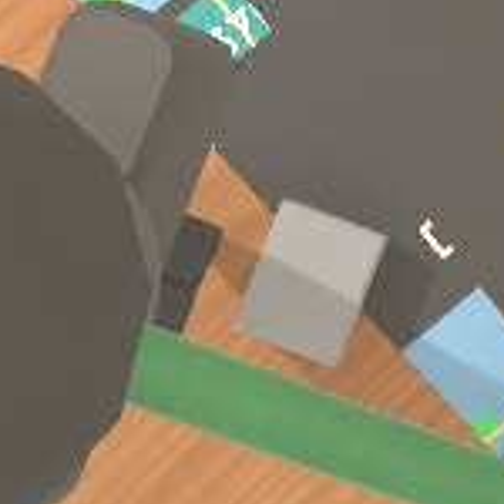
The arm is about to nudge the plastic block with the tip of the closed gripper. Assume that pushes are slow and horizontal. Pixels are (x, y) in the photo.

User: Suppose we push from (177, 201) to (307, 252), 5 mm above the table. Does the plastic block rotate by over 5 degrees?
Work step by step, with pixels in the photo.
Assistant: In the photo, it goes mostly right.
The center of mass is at (311, 281).
The push's line passes above the center of mass.
Pushing right, above the center of mass, turns it clockwise.
Answer: Yes
